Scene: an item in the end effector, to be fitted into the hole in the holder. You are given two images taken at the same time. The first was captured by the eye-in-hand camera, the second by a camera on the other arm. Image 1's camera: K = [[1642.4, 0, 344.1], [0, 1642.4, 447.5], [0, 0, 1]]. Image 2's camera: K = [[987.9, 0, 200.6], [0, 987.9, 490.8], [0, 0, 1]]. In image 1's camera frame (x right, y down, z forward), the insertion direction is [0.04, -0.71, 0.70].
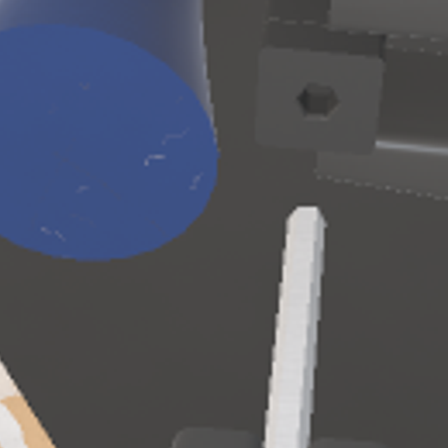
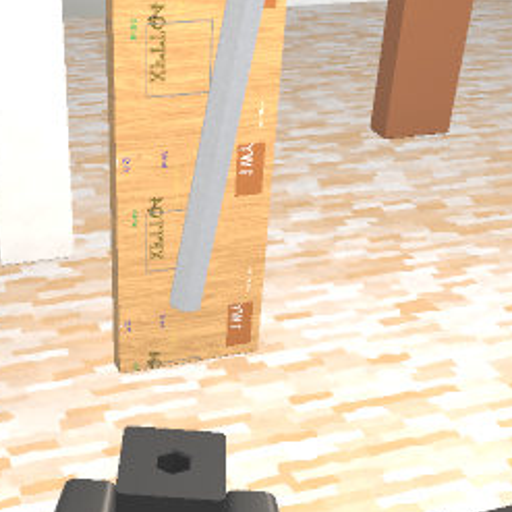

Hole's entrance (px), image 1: (318, 102)
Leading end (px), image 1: (306, 219)
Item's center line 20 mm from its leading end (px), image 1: (297, 322)
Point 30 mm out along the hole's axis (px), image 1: (304, 259)
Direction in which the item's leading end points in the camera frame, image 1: [0.03, -0.63, 0.78]
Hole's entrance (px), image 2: (172, 461)
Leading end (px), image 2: (184, 305)
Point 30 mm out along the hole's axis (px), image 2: (187, 250)
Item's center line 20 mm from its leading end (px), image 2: (217, 137)
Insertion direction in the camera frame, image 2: [-0.07, 0.77, 0.63]
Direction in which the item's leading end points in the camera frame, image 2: [-0.19, 0.76, 0.62]
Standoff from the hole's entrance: 23 mm
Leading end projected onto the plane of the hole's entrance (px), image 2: (173, 460)
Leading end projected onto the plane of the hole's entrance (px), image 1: (317, 101)
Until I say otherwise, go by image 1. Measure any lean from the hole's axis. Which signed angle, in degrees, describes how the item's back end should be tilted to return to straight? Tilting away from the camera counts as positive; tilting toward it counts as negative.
+7°
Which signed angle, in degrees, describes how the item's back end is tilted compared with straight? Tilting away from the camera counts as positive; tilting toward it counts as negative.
-7°
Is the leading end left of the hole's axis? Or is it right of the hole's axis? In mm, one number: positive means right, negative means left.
0
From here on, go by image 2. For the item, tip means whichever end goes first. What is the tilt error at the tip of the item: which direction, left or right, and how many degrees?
Left, 7°
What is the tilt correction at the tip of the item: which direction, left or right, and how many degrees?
Right, 7°
